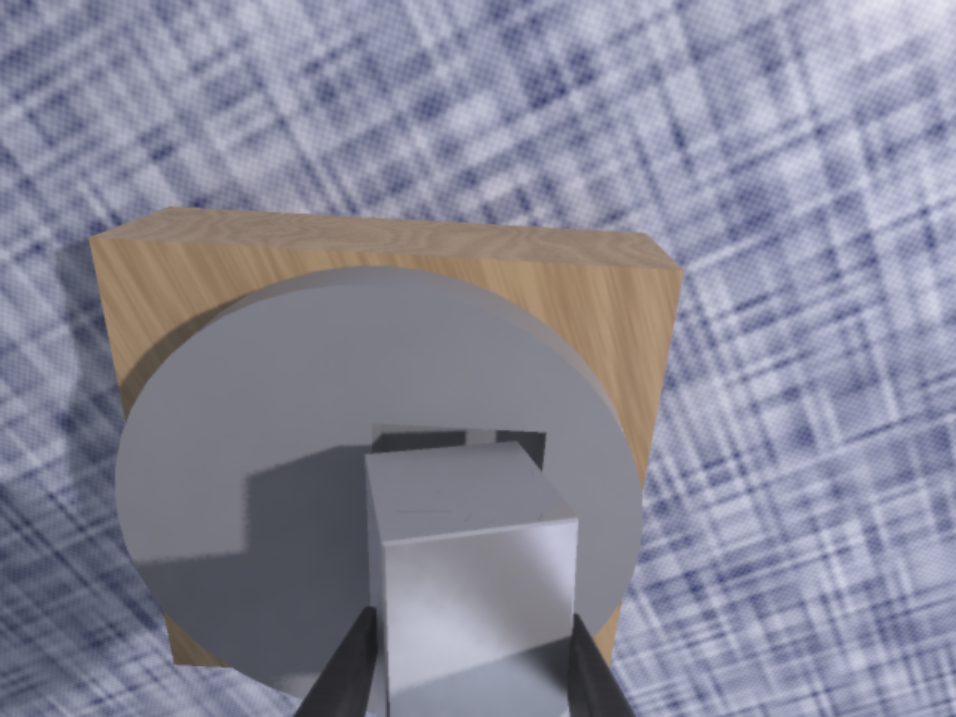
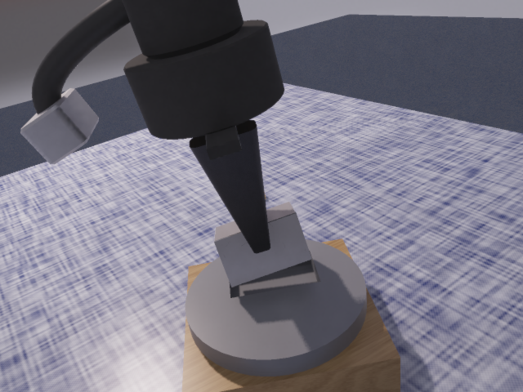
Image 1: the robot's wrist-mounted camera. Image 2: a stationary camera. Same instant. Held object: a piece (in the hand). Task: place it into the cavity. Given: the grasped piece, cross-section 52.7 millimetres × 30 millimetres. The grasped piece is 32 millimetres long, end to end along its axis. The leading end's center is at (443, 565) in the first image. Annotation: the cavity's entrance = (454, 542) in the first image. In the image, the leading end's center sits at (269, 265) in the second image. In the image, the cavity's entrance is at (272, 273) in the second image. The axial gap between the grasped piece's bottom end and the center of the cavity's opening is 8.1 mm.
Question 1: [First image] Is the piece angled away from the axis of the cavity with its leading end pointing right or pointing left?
left

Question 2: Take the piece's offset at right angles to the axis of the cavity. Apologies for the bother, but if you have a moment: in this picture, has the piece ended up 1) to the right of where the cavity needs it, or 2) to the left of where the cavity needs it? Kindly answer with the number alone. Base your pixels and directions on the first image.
2

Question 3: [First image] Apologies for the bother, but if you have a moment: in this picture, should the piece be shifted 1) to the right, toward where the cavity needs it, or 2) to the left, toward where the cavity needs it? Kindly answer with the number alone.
1

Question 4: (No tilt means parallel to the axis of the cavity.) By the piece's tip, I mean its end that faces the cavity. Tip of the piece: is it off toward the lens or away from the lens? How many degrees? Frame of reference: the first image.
Away from the lens, 11°

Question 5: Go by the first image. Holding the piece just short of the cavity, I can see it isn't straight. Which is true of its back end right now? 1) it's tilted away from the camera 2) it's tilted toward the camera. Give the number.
2

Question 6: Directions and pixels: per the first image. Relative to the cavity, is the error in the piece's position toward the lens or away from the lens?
Toward the lens

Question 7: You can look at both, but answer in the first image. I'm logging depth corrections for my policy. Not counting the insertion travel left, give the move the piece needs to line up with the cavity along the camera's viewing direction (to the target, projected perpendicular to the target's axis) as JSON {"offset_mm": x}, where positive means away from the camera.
{"offset_mm": 0.7}

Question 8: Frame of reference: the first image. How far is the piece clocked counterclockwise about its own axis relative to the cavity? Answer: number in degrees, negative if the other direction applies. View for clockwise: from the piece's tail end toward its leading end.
1

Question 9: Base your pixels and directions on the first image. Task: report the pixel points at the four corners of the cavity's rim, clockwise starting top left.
(371, 423), (546, 432), (523, 642), (375, 635)

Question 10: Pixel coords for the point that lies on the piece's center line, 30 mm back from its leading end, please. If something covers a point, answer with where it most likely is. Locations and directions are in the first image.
(479, 671)

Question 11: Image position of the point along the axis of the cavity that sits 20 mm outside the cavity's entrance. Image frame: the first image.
(448, 614)

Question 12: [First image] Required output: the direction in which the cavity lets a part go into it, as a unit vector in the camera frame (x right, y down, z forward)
[0.02, -0.39, 0.92]

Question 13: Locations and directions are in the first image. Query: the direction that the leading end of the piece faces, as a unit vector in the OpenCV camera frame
[-0.25, -0.24, 0.94]

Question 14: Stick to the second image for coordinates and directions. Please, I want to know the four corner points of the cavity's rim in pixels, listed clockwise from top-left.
(228, 265), (309, 250), (320, 281), (230, 298)

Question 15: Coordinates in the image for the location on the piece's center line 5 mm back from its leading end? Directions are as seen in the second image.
(267, 258)

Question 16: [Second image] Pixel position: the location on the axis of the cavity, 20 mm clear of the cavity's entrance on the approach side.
(268, 248)

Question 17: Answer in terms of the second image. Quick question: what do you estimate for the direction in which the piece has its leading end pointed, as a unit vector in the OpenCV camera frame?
[0.33, 0.92, 0.23]

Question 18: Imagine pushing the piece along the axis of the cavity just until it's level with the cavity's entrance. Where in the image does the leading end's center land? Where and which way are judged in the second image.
(271, 274)

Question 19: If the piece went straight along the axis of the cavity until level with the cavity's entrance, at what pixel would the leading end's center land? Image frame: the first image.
(445, 539)

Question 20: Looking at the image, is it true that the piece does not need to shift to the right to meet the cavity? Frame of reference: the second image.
No

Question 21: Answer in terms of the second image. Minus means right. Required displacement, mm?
-0.7 mm
